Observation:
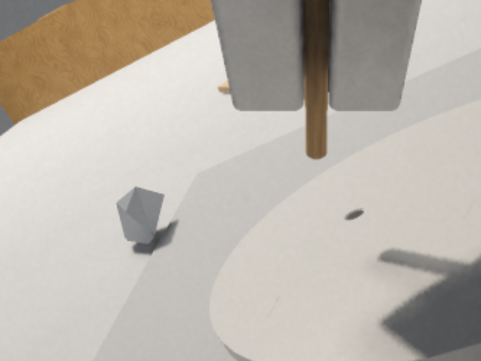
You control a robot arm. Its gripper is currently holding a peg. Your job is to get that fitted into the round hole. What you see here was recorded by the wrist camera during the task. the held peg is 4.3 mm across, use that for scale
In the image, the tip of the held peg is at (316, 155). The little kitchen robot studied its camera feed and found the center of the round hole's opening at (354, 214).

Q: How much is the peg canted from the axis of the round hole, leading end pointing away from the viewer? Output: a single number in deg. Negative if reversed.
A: +21.7

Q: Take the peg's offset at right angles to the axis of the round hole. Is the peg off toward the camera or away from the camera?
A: toward the camera

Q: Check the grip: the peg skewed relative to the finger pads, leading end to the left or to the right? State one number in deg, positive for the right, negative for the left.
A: 0.0

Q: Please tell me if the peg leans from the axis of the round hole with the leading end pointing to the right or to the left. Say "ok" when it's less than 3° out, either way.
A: Left

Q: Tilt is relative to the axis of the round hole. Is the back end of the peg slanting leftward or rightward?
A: It slants rightward.

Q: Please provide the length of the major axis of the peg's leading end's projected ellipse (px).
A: 14

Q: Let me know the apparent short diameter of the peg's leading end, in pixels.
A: 9

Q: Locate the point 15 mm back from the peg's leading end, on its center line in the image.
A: (316, 88)

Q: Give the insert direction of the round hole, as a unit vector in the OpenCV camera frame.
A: [0.41, 0.77, 0.49]

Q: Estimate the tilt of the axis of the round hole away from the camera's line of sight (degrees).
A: 68.4

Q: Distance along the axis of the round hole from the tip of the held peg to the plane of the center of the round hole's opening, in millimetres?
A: 20.1 mm

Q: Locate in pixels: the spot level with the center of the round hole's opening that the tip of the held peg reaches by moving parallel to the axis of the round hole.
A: (353, 237)
